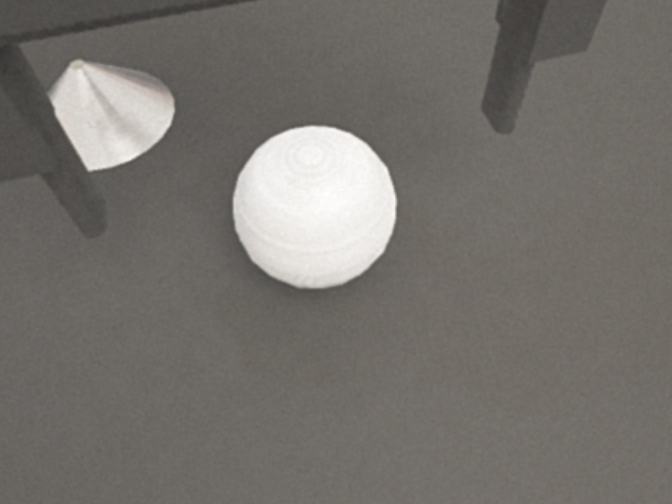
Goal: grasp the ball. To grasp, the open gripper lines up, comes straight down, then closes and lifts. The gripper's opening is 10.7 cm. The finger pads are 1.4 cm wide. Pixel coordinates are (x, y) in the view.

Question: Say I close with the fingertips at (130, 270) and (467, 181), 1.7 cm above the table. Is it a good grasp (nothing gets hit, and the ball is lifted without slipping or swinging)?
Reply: Yes
